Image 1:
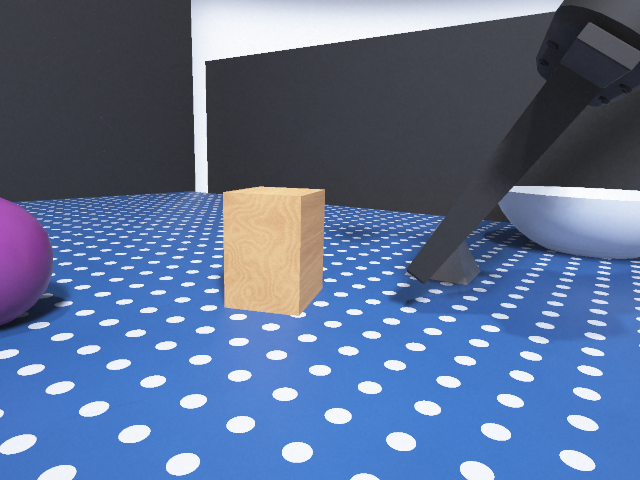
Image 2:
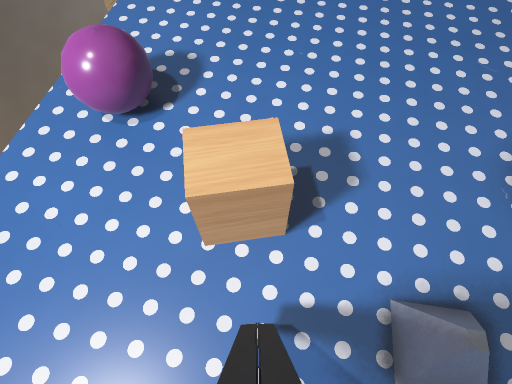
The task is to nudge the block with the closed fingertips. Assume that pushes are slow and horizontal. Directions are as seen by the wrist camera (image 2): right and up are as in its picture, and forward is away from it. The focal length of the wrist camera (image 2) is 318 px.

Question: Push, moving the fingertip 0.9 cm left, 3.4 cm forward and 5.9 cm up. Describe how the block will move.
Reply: It slides along with almost no turn.

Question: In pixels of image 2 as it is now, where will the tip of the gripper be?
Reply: [241, 208]

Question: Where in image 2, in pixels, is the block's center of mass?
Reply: [238, 186]
